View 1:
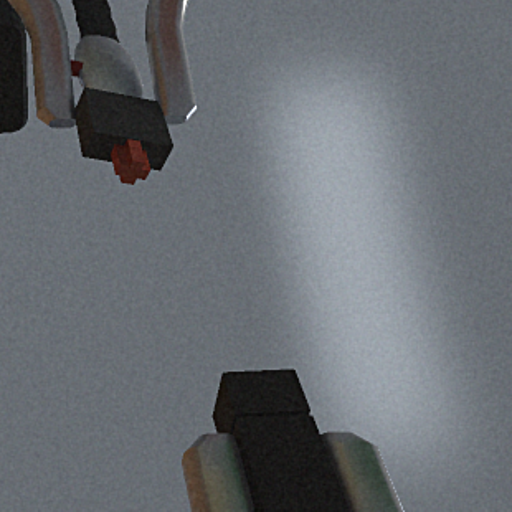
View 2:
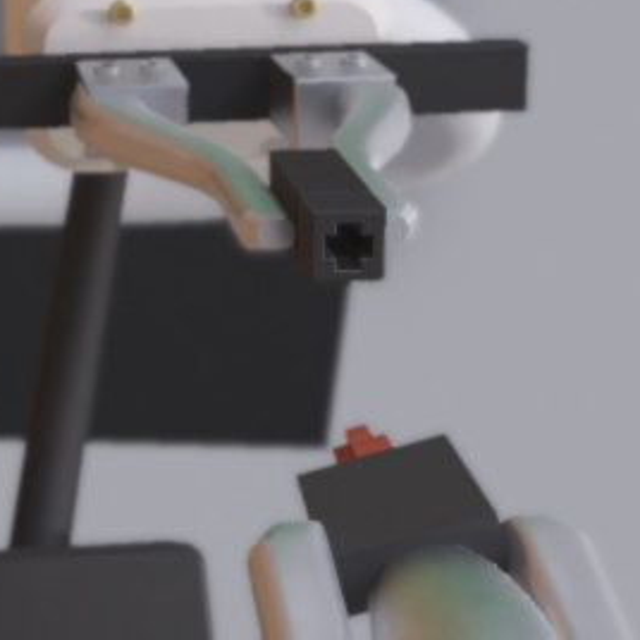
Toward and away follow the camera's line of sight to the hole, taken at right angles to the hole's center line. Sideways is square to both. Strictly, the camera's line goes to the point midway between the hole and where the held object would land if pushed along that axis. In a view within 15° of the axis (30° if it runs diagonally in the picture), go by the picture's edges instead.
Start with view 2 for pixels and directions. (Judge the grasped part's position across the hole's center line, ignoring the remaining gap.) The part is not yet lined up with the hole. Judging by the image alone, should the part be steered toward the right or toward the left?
Toward the right
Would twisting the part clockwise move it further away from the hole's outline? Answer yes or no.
No
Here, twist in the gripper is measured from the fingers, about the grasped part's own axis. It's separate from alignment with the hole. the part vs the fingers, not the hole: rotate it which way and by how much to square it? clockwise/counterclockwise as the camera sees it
clockwise, 16°
